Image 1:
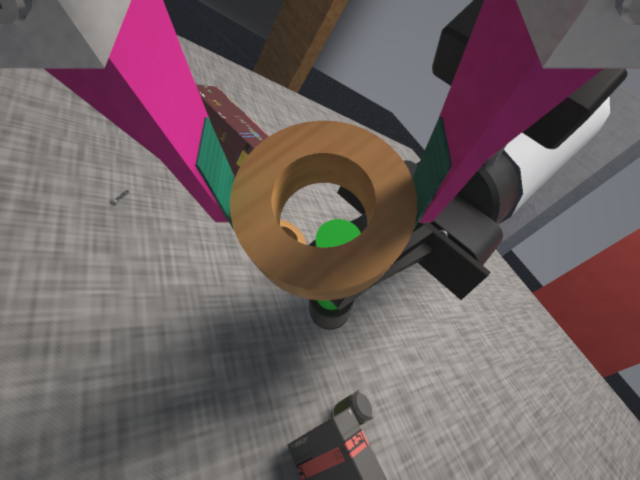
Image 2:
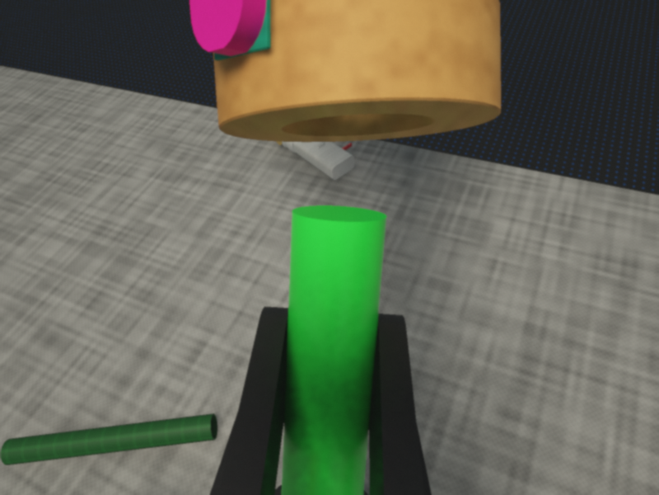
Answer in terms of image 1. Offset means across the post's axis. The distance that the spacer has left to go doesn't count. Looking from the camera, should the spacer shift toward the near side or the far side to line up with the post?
Far side
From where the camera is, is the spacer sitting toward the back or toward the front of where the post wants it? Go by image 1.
front
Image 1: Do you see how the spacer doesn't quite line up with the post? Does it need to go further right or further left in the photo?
It needs to go further right.
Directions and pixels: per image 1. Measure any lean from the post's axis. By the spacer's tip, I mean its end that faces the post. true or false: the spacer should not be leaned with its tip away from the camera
true
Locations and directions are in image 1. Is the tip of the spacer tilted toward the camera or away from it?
away
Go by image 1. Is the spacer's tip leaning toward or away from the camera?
It's leaning away from the camera.
